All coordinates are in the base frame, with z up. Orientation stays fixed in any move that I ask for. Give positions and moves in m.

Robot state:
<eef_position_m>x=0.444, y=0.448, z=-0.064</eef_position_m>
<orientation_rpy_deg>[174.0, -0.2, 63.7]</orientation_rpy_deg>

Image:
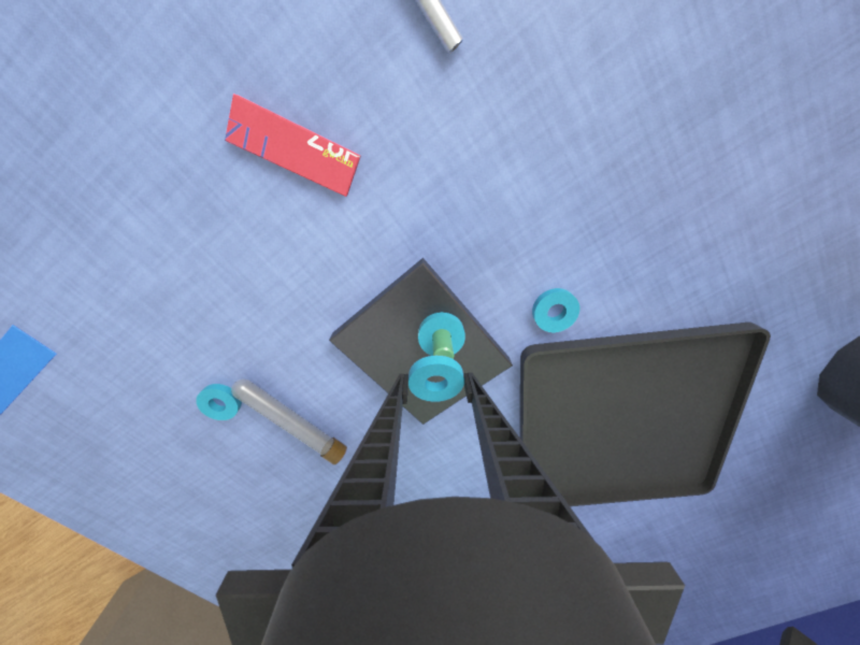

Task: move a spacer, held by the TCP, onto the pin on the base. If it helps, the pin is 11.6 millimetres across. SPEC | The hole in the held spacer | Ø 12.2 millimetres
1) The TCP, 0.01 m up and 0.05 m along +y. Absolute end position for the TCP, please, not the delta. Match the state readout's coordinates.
x=0.444, y=0.498, z=-0.054
